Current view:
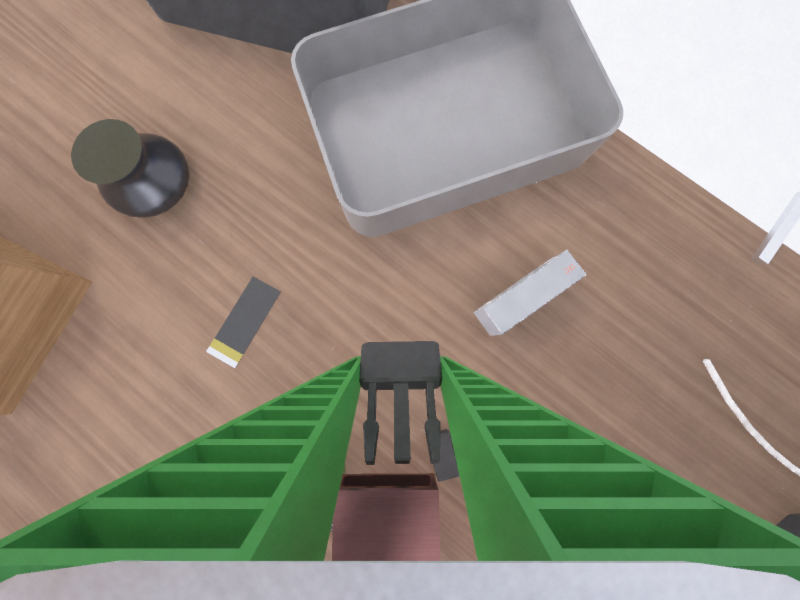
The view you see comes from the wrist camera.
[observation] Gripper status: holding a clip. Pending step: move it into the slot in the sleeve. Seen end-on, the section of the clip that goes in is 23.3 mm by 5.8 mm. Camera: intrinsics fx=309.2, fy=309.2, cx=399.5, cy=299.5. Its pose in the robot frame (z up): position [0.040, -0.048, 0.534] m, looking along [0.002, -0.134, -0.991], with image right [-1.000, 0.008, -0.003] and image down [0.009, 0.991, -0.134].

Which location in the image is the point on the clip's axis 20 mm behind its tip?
(401, 394)
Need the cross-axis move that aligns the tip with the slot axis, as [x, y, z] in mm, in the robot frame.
[4.3, 0.0, 3.3]
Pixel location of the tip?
(402, 462)
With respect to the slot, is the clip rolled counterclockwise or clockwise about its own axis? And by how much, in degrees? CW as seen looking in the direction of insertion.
0 degrees
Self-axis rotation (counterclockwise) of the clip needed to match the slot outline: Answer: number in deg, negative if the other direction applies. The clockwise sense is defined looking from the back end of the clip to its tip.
0
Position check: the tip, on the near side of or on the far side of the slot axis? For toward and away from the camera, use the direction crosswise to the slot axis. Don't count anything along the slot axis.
far side
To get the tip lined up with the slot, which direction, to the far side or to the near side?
near side
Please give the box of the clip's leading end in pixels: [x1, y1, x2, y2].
[364, 459, 440, 465]
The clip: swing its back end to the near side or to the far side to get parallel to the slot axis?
near side
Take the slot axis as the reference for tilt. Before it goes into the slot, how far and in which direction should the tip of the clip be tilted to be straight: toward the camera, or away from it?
31° away from the camera
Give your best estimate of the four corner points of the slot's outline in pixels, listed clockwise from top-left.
(344, 475), (430, 474), (432, 485), (340, 486)
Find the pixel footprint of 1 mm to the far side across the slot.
1.6
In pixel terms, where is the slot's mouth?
(386, 480)
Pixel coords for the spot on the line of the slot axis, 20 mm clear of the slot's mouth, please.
(386, 404)
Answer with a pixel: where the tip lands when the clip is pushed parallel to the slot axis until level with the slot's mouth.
(402, 475)
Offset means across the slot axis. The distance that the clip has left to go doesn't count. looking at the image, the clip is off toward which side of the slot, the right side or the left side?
the right side
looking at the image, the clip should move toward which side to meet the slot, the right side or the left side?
the left side
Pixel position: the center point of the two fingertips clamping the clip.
(400, 364)
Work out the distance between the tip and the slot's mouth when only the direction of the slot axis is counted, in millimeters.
3.4 mm
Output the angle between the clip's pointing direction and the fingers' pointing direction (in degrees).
138 degrees
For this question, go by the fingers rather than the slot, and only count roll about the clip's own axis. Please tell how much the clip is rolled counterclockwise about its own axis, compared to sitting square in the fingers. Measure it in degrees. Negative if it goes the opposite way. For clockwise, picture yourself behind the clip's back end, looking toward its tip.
0
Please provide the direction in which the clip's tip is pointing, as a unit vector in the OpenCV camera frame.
[0.02, 0.78, -0.62]
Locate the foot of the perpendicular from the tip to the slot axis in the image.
(386, 467)
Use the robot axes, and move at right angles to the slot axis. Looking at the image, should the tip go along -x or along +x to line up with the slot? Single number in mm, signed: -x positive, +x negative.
-4.3
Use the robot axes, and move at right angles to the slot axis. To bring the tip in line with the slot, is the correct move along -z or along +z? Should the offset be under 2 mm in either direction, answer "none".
+z
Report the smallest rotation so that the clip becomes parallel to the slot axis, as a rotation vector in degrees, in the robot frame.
[-31, 0, -1]
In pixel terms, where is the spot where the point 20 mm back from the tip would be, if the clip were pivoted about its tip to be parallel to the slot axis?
(401, 390)
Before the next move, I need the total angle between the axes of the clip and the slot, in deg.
31 degrees
